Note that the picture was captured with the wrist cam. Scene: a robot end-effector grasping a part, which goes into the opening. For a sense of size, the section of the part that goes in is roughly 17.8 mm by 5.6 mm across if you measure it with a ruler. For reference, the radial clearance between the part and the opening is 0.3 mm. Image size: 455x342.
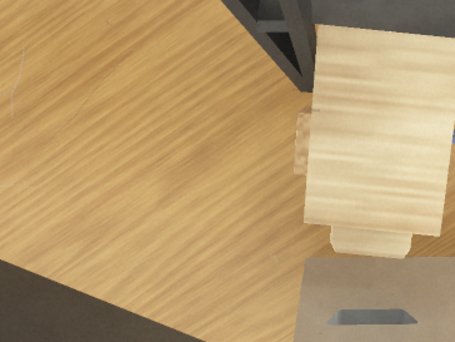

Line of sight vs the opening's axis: 61 degrees
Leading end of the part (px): (369, 251)
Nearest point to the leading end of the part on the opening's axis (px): (373, 277)

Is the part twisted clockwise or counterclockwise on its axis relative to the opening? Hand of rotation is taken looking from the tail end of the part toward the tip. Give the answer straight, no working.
Clockwise

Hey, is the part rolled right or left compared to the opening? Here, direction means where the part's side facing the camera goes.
Left
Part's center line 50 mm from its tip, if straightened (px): (375, 23)

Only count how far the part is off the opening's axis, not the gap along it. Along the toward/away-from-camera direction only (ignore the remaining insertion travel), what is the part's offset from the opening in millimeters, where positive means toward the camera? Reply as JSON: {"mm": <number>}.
{"mm": -13}

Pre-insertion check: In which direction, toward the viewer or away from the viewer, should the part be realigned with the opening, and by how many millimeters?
Toward the viewer, 13 mm
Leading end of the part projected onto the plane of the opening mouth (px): (368, 287)
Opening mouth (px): (372, 316)
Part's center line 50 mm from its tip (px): (392, 25)
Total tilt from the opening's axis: 4 degrees
